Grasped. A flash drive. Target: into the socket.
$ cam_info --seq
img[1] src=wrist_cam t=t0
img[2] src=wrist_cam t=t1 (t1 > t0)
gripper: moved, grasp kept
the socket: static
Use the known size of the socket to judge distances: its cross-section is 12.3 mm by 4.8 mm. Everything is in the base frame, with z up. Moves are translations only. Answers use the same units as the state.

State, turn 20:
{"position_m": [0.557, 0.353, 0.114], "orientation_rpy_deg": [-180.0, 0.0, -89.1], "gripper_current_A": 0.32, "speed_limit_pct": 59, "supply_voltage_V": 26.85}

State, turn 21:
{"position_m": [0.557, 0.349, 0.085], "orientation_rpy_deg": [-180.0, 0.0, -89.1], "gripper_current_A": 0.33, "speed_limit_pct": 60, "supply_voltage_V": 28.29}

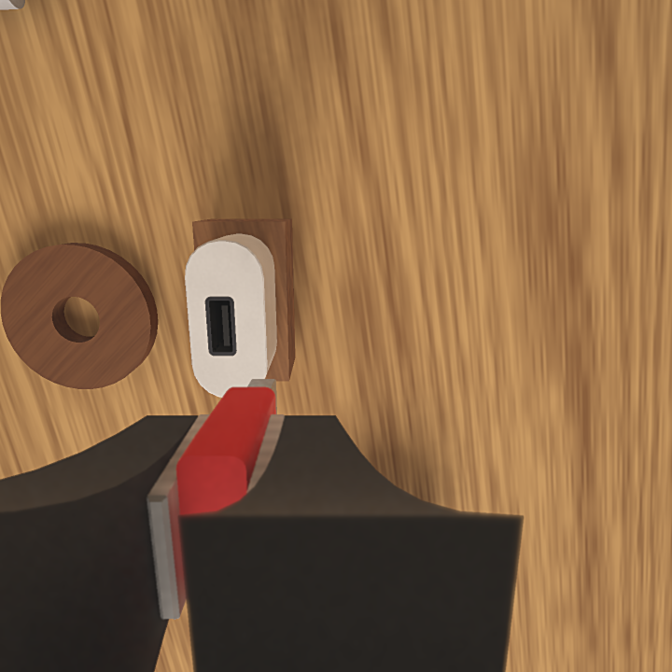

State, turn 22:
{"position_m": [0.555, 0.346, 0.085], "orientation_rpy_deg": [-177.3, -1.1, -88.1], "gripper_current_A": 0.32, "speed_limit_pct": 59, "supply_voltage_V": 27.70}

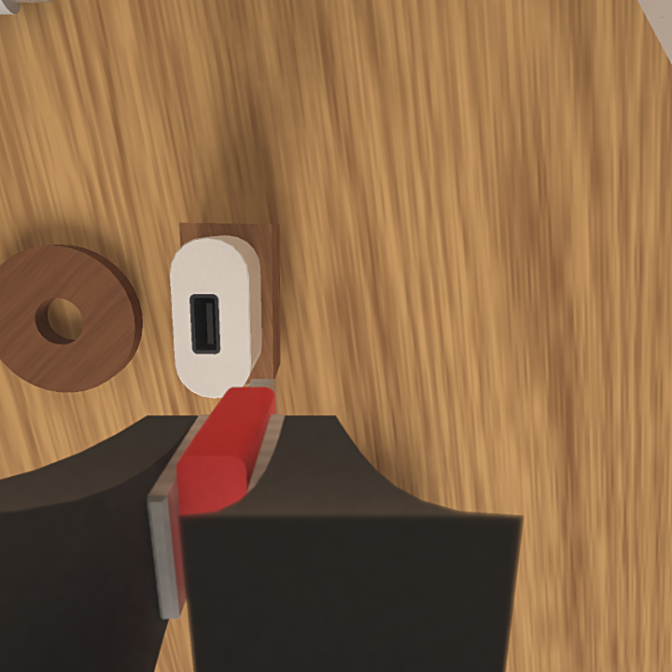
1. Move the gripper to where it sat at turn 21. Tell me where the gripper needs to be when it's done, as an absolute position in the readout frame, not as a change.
[0.557, 0.349, 0.085]
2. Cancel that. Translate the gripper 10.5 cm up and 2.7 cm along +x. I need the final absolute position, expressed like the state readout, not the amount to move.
[0.582, 0.346, 0.190]
